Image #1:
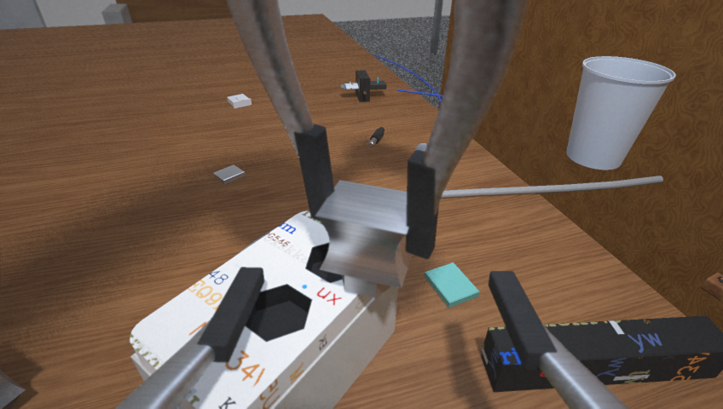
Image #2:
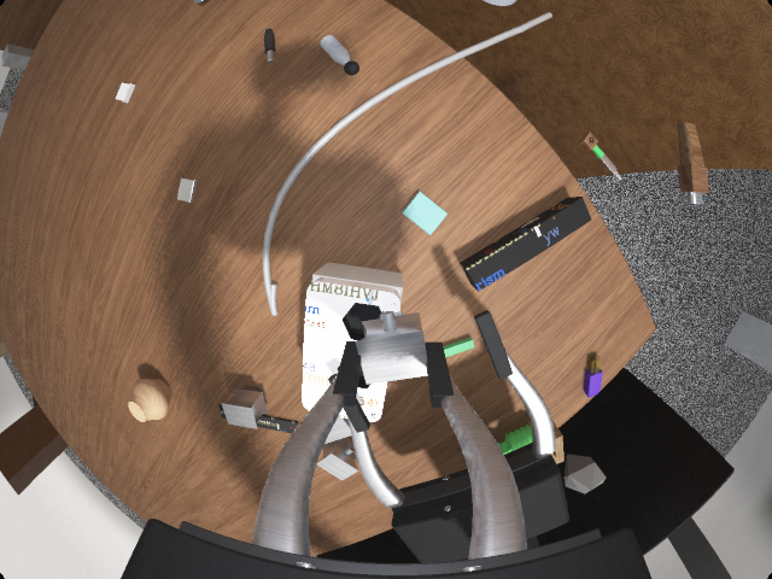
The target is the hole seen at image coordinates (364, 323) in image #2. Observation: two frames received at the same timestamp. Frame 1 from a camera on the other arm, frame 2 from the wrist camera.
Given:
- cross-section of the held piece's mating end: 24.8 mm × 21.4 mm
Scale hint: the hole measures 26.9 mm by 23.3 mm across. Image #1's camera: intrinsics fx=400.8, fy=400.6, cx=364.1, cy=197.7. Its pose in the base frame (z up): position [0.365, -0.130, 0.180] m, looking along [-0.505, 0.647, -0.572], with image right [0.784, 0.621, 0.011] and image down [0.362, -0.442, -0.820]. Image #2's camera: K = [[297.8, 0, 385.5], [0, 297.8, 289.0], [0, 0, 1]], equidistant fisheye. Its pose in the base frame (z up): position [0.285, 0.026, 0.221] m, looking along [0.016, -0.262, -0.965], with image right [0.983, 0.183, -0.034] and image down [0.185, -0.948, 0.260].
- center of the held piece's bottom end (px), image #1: x=368, y=275
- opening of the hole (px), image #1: x=335, y=259
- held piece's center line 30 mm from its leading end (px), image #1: x=369, y=215
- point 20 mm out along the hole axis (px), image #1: x=334, y=222
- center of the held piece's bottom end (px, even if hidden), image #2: x=394, y=329
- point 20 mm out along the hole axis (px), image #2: x=360, y=337
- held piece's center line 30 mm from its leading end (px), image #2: x=393, y=354
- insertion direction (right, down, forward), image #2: [0.03, -0.26, 0.96]
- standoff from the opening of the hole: 1.8 mm
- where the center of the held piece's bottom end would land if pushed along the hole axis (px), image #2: x=394, y=328
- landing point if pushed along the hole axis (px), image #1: x=368, y=279
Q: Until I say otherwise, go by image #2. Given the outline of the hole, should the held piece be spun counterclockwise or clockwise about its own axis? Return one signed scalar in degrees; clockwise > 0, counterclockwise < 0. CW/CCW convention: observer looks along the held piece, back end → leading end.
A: 19
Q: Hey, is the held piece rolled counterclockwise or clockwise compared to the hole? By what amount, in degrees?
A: counterclockwise, 19 degrees
